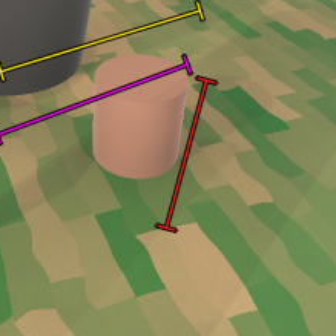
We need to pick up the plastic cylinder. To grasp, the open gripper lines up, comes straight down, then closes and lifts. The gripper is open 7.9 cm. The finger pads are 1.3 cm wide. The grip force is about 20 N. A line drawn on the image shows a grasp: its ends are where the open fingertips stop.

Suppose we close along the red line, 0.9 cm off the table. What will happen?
A finger catches its edge, and pushes it aside.
